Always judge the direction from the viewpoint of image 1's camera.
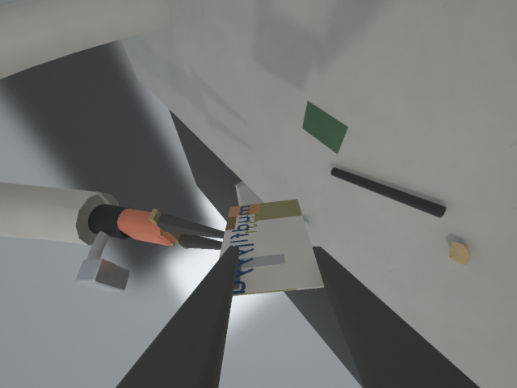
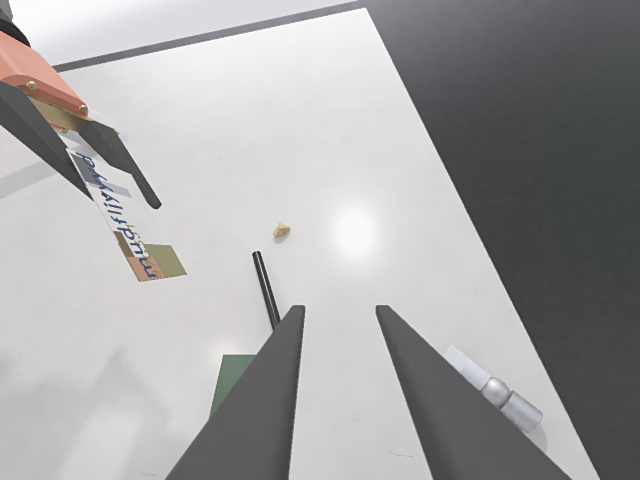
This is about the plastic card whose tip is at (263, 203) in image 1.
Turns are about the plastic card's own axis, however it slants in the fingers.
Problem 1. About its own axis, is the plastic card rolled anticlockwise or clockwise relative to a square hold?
Anticlockwise
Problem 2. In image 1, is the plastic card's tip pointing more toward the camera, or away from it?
Away
